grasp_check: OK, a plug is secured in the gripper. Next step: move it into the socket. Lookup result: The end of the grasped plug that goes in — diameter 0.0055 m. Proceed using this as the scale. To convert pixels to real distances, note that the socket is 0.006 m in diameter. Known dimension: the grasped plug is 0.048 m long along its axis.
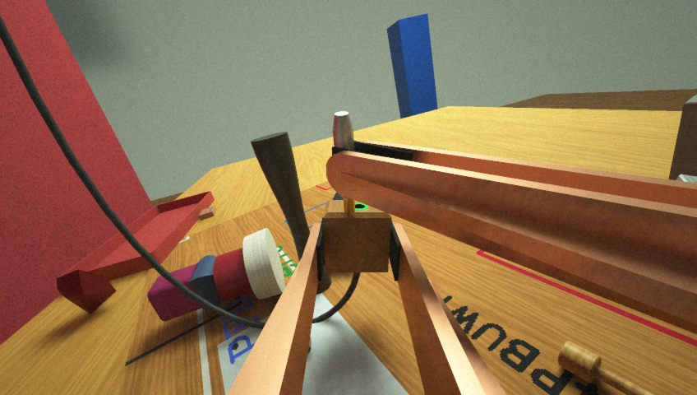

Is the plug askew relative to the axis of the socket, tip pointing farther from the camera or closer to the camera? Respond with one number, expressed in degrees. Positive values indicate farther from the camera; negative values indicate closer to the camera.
11
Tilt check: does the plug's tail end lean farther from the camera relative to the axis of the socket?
No
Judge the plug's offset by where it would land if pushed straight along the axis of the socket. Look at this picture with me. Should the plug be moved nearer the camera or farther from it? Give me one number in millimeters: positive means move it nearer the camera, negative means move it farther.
-8 mm
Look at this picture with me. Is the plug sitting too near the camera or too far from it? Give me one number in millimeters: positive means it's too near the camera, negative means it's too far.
+8 mm
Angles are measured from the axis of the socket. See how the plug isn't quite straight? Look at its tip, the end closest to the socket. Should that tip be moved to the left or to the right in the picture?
Left
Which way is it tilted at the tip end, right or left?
right
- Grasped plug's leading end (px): (349, 212)
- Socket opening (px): (359, 206)
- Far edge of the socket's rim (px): (359, 204)
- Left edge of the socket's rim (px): (353, 206)
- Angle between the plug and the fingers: 91°
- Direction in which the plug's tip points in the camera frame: [0.07, 0.83, 0.55]
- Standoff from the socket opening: 0 mm
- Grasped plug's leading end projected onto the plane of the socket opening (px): (349, 213)
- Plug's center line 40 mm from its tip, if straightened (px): (350, 128)
